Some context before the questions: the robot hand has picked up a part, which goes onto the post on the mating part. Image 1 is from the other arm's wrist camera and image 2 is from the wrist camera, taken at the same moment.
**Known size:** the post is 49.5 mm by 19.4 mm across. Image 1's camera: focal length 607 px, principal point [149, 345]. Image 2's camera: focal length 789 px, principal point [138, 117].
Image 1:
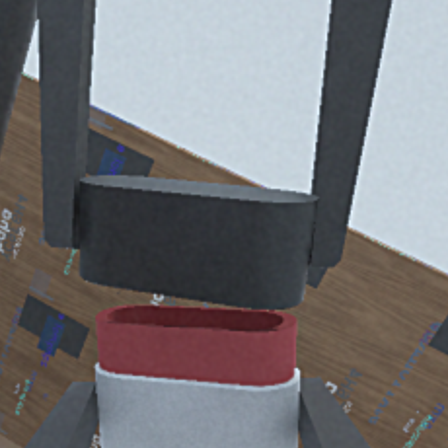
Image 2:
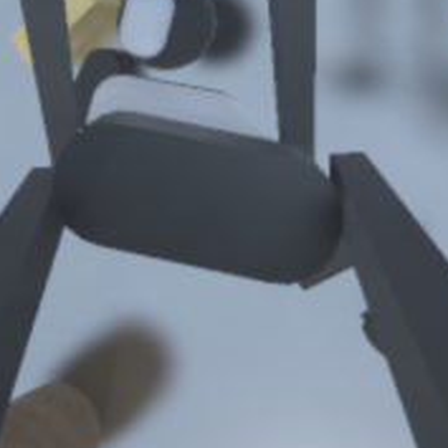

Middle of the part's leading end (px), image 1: [187, 284]
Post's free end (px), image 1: [192, 316]
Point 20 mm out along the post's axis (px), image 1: [190, 233]
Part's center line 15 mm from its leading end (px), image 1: [192, 220]
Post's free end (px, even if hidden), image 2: [190, 183]
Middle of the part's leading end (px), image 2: [197, 180]
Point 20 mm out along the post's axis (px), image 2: [198, 208]
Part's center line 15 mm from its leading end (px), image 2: [196, 195]
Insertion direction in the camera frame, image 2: [-0.02, -0.16, 0.99]
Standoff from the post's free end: 9 mm
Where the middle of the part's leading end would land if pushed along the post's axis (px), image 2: [193, 171]
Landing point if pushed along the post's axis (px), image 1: [188, 319]

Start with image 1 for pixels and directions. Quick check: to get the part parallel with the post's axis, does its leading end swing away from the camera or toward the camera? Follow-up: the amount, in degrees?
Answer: 4° toward

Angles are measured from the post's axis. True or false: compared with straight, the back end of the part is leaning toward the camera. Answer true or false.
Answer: true

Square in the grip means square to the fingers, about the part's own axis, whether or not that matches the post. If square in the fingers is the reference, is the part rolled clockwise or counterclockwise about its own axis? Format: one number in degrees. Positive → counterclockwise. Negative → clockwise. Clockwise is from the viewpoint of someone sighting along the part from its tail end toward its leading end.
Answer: -15

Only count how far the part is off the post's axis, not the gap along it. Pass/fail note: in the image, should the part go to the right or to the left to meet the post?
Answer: To the right

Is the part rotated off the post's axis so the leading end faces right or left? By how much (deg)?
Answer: 5° left

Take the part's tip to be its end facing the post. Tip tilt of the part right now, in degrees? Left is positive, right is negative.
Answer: +5°

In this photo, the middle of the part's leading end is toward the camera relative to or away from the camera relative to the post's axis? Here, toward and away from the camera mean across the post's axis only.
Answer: Toward

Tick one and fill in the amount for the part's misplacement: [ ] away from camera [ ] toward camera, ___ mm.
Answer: Toward camera, 3 mm
